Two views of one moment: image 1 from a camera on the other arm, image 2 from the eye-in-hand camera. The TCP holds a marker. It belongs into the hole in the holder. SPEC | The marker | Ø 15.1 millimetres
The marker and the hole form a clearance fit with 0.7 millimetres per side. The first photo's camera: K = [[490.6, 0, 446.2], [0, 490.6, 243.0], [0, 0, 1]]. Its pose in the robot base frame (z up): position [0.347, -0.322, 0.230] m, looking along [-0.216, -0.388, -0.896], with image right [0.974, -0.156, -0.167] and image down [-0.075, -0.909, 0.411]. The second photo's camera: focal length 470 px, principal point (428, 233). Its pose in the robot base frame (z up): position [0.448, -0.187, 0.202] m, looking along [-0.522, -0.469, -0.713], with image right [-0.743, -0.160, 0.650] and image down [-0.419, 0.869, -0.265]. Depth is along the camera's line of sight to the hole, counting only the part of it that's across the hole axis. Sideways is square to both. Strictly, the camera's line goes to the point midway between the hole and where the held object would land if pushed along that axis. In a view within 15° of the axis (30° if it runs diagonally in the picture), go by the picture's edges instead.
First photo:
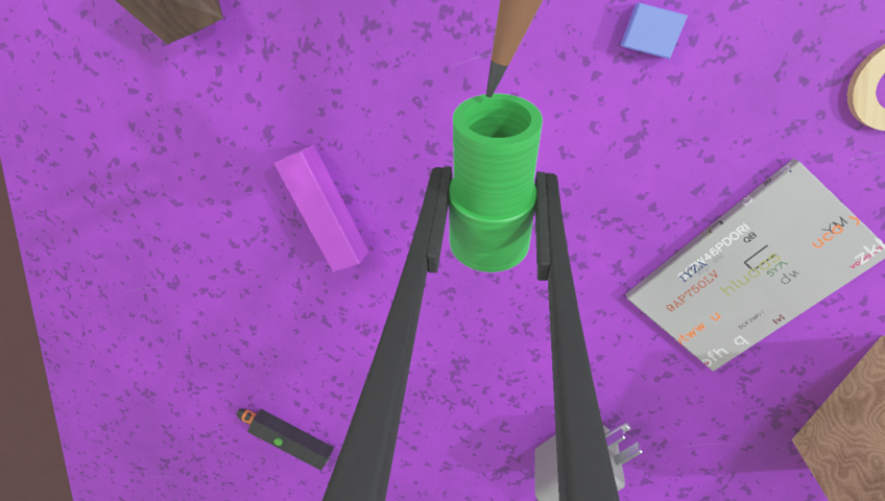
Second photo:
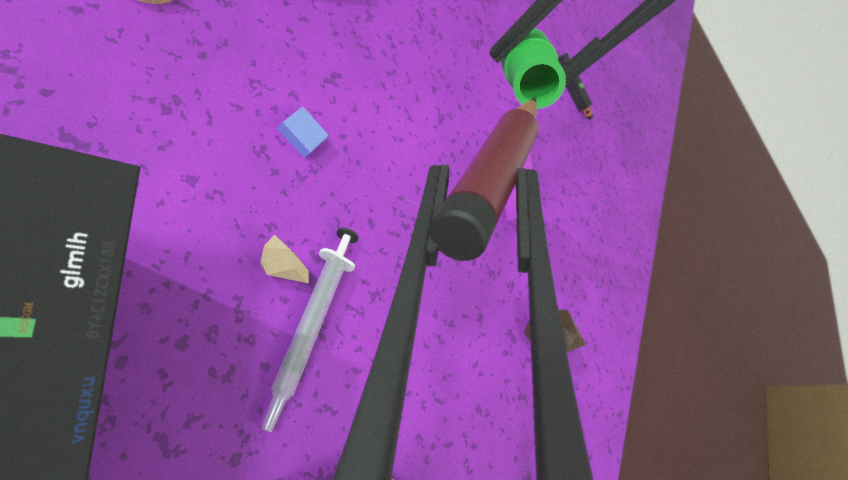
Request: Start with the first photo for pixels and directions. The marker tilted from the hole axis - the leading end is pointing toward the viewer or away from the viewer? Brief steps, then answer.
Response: If it were straight, the marker would be seen about 59° from end-on
It's seen about 71° from end-on
Its rear end leans 71 - 59 = 12° away from the viewer, so its leading end points toward the viewer
Answer: toward
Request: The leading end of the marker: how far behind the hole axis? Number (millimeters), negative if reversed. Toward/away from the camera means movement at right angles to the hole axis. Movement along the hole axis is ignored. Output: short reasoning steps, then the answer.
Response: The first photo: leading end at (488, 96), hole at (497, 117)
The second photo: leading end at (534, 98), hole at (539, 83)
Let g be the gap along the axis, d the offset away from the first photo's camera, and s the offset to the right in the first photo
s ≈ -2.5 mm
In the first photo it looks 5.0 mm out along the axis: 0.83 g + 0.56 d + 0.01 s = 5.0
In the second photo it looks -4.3 mm across the axis (right is positive): -0.96 d - 0.29 s = -4.3
Solving: g = 2.5 mm, d = 5.2 mm
Answer: +5.2
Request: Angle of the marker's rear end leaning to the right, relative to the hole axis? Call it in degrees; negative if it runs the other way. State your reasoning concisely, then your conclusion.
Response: Leading end at (488, 96)
10 mm back along its center line: (501, 56)
If it were straight, that would be at (490, 57)
The difference has a component of 11.2 px to the right
At about 4.29 px/mm, that's 11.2 / 4.29 = 2.6 mm
Its rear end leans asin(2.6 / 10) = 15° that way, so its leading end points to the left
Answer: +15
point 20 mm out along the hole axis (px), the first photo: (502, 37)
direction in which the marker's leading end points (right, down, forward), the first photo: [-0.26, 0.76, 0.60]
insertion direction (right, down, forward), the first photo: [0.02, 0.67, 0.75]
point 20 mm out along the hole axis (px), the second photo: (547, 101)
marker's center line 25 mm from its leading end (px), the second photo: (523, 119)
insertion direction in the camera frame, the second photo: [0.03, -0.59, 0.80]
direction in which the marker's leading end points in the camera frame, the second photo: [0.35, -0.54, 0.77]
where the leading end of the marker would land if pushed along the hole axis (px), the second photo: (533, 96)
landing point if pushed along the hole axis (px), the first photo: (488, 105)
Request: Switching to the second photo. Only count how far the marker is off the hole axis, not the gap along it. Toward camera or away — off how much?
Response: 4.0 mm away from the camera.
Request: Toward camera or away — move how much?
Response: 4.0 mm toward the camera.
